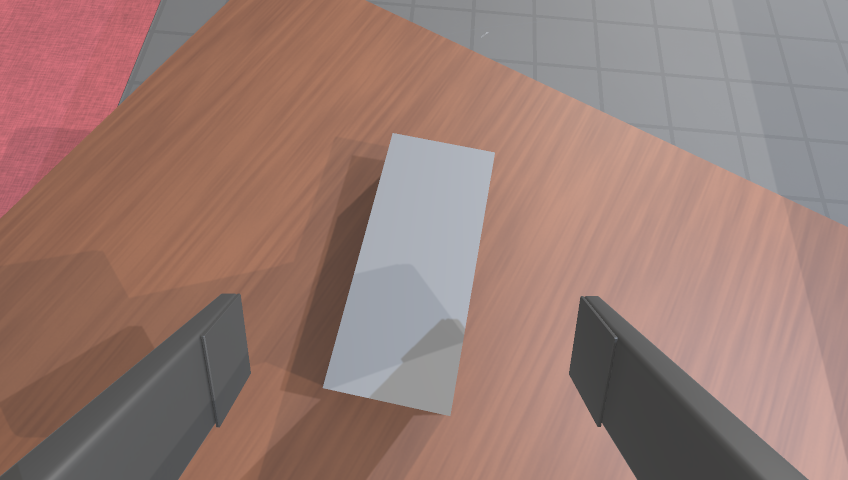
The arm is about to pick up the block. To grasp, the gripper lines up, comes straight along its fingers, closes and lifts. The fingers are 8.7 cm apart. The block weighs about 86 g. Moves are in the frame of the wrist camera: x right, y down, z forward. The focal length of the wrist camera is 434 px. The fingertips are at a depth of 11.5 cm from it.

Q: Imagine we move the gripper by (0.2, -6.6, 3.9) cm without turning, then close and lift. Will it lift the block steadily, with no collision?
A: No

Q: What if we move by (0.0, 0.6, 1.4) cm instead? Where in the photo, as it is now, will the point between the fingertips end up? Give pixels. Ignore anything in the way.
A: (414, 346)
